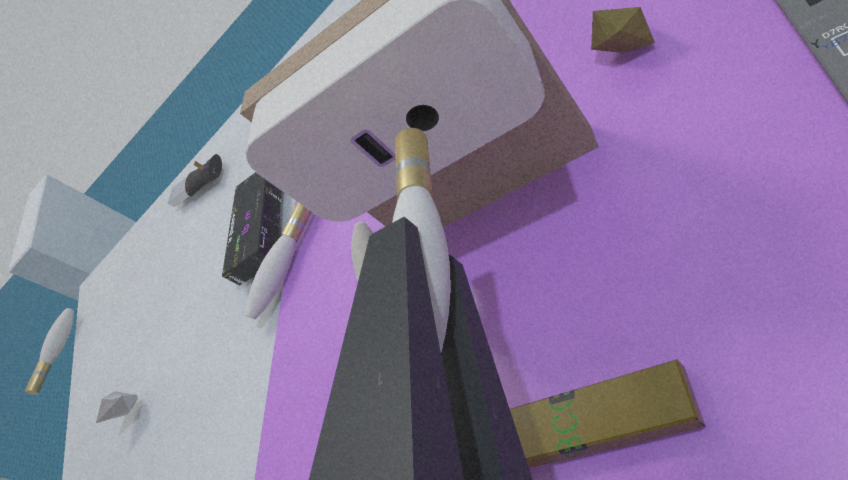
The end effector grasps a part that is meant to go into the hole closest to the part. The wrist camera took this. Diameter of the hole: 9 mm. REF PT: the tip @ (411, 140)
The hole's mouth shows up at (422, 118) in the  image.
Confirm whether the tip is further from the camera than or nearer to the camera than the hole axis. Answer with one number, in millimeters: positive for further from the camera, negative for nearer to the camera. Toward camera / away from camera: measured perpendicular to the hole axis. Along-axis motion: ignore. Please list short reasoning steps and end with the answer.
Tip at (411, 140), hole at (422, 118)
Gap along the axis ≈ 11.3 mm
Pushed straight in, it lands at (409, 113)
Its miss has a component of 6.2 px nearer to the camera
Scale that way ≈ 2.88 px/mm
Offset = 6.2 / 2.88 = 2.2 mm
=> -2.2
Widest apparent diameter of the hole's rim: 32 px
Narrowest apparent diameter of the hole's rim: 25 px
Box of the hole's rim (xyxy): [406, 105, 438, 130]
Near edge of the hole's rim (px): (421, 105)
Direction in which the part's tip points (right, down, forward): [-0.06, -0.77, 0.63]
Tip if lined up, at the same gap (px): (424, 145)
